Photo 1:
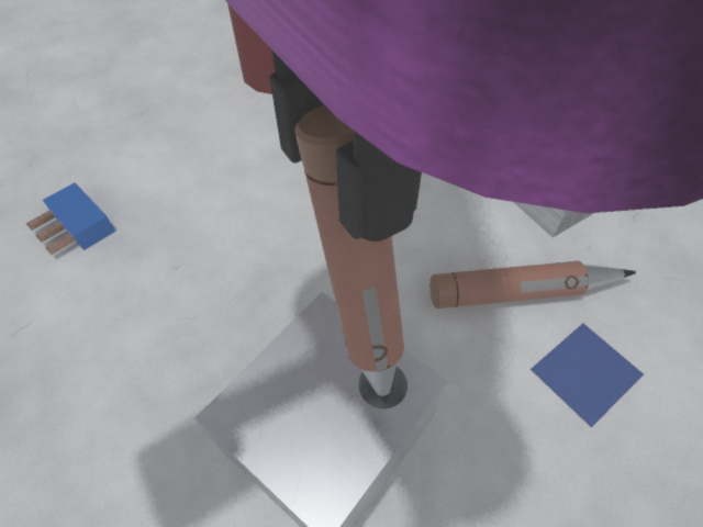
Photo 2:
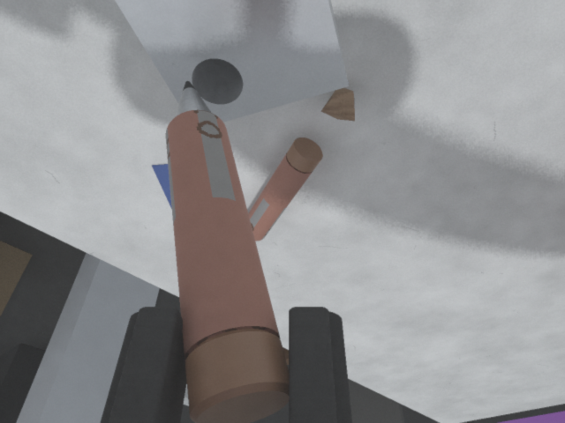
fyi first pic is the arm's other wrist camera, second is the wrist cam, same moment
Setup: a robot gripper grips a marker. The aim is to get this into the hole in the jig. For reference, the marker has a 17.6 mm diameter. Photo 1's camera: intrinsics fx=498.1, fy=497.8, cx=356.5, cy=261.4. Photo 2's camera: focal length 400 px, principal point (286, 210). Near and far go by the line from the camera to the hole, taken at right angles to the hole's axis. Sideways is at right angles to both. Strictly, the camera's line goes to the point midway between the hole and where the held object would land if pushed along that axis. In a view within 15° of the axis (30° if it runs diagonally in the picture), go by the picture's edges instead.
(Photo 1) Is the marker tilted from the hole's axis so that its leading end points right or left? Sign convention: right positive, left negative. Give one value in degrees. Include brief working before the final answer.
Leading end at (385, 401)
50 mm back along its center line: (368, 303)
If it were straight, that would be at (393, 334)
The difference has a component of 30.1 px left
At about 3.66 px/mm, that's 30.1 / 3.66 = 8.2 mm
Its back end leans asin(8.2 / 50) = 9° that way, so its leading end points right
Answer: 9
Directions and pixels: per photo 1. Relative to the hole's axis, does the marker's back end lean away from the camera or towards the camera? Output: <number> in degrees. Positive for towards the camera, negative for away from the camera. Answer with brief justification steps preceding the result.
If it were straight, the marker would be seen about 20° from end-on
It's seen about 32° from end-on
Its back end leans 32 - 20 = 12° away from the camera, so its leading end points towards the camera
Answer: -12
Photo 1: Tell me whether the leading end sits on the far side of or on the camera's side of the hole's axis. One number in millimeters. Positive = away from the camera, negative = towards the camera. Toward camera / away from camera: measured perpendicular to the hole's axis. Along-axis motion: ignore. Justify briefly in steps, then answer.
Photo 1: leading end at (385, 401), hole at (383, 384)
Photo 2: leading end at (187, 83), hole at (217, 82)
Let g be the gap along the axis, d the offset away from photo 1's camera, and s the offset to the right in photo 1
s ≈ 1.4 mm
In photo 1 it looks -5.4 mm out along the axis: 0.37 g + 0.93 d - 0.01 s = -5.4
In photo 2 it looks 2.9 mm out along the axis: 0.52 g + 0.34 d + 0.78 s = 2.9
Solving: g = 9.8 mm, d = -9.7 mm
Answer: -9.7
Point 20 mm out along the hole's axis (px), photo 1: (385, 362)
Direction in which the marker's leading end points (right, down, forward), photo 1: [0.13, 0.73, 0.67]
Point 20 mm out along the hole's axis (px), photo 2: (210, 114)
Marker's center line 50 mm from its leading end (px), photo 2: (205, 182)
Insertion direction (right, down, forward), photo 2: [0.00, -0.74, 0.67]
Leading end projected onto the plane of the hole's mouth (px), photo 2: (192, 68)
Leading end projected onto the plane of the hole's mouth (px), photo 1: (383, 410)
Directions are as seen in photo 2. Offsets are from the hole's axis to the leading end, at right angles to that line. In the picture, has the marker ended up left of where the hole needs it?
Yes
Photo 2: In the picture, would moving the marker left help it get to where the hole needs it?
No
